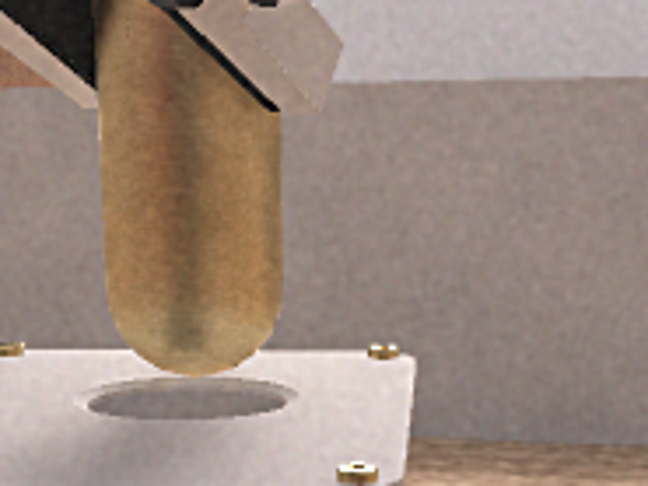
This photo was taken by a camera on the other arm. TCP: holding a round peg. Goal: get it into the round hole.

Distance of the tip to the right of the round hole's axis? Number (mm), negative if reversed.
1.6

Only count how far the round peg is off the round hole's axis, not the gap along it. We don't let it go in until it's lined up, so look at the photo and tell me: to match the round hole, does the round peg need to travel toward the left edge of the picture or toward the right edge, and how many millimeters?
Toward the left edge, 1.6 mm

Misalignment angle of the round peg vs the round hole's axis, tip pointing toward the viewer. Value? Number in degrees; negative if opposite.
-1

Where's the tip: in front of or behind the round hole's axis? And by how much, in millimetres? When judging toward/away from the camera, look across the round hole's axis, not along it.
Can't tell exactly from this view: somewhere between 10.0 mm in front and 2.0 mm behind. I'd look again from closer, or from another side.

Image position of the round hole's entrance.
[187, 397]

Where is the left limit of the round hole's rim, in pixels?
[87, 398]

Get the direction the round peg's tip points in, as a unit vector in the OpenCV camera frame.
[0.01, 0.96, 0.28]

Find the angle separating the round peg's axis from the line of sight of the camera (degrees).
79

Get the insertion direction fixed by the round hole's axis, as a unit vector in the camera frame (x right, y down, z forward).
[0.00, 0.96, 0.26]

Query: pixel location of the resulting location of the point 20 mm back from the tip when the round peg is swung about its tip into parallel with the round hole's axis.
[194, 237]

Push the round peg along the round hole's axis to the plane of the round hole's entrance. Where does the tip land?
[198, 398]
